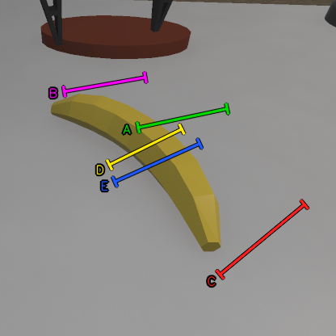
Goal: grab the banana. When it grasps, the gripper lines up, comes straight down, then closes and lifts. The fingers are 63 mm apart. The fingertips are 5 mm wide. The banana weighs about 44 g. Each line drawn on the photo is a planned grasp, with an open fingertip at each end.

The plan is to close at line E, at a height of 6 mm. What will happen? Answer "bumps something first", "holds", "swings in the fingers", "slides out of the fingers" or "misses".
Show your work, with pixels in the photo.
Open fingertips: (114, 181) and (199, 143)
Way in: clear.
The fingers overlap it by 17 mm from their tips.
Width at the pads: 25 mm
Once gripped, the pads press on it head-on.
Weight: about 44 g
Center of mass: (135, 141), 18 mm horizontally from the middle of where it's gripped
The pads can hold that.
Answer: holds
